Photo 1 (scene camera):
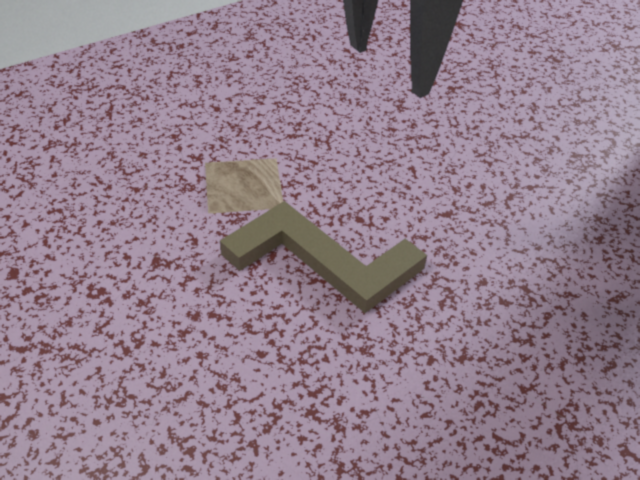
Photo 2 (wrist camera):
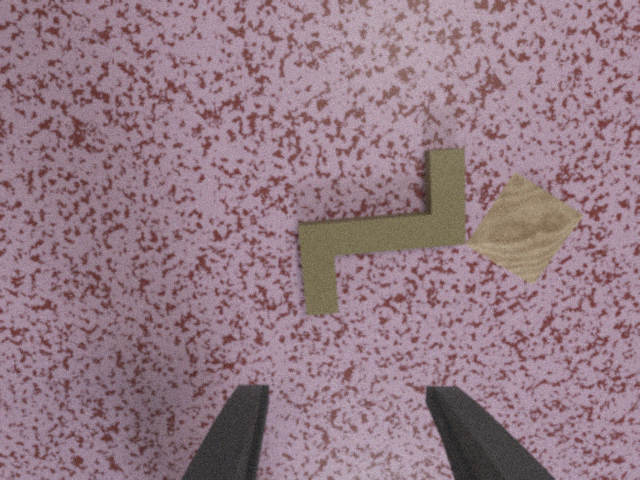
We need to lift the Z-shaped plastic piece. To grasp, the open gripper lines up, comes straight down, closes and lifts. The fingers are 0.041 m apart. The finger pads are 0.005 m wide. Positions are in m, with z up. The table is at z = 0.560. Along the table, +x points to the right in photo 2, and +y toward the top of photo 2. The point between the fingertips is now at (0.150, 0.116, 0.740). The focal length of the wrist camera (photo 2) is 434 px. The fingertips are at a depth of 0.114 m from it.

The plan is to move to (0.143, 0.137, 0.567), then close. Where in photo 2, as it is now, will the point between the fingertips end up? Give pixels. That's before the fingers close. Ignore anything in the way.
(315, 211)

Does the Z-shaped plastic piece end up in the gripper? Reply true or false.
false
